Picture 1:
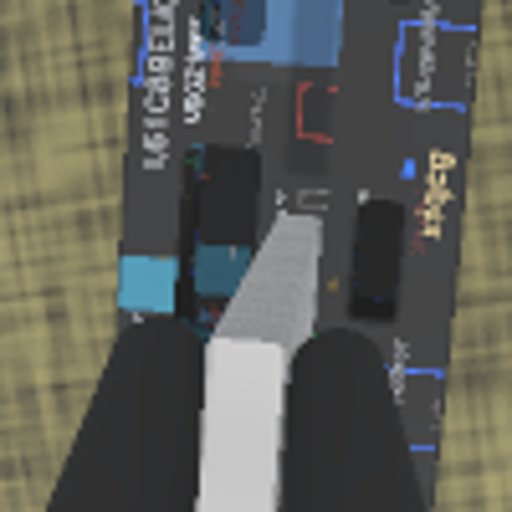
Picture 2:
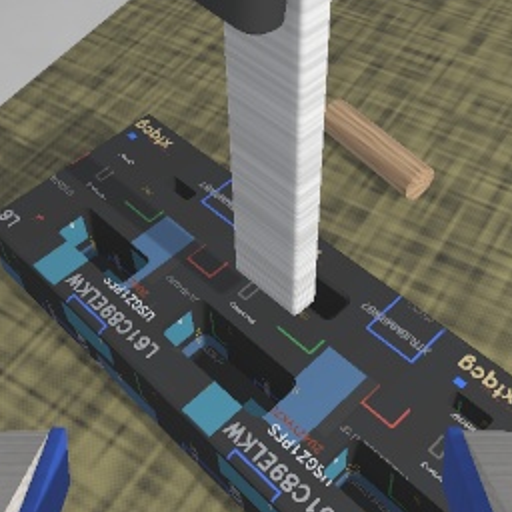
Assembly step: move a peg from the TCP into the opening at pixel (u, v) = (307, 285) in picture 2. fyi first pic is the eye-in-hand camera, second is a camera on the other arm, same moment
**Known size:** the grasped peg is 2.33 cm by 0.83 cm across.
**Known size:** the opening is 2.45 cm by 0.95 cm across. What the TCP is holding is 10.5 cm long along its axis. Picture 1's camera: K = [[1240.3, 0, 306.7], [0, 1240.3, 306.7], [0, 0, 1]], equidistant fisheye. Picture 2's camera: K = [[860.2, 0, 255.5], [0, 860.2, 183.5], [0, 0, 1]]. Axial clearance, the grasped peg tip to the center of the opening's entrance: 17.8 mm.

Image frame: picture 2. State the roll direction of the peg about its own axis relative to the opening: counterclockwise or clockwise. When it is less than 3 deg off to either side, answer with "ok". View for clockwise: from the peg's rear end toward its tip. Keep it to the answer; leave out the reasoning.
ok
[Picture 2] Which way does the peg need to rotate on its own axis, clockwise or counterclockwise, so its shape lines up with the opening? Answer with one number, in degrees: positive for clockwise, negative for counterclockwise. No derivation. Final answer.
0
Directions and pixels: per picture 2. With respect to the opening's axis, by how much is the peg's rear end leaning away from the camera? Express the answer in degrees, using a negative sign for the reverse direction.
1
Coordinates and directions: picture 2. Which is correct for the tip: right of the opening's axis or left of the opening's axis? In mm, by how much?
Left, 9.4 mm
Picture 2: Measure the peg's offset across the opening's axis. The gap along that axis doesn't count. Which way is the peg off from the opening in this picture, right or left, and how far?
Left, 9.4 mm
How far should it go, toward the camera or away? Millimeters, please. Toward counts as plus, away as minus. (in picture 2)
-11.6 mm
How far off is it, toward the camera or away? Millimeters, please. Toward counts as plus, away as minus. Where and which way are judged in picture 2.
+11.6 mm
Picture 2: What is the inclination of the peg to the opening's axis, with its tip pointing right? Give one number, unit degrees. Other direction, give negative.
-2
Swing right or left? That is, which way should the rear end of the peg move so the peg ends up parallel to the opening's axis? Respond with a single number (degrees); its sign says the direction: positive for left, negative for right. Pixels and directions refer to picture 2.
2
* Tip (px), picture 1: (295, 276)
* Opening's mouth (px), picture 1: (376, 260)
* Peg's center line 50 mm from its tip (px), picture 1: (276, 333)
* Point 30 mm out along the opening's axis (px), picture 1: (371, 284)
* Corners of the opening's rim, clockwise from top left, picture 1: (358, 198), (405, 202), (394, 321), (348, 317)
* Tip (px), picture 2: (274, 282)
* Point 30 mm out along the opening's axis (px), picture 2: (307, 220)
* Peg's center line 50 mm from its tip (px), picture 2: (274, 150)
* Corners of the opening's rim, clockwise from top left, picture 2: (267, 272), (289, 254), (349, 299), (327, 319)
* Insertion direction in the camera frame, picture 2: [0.05, 0.68, 0.73]
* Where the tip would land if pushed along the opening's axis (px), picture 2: (276, 319)
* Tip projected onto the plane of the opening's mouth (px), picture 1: (303, 262)
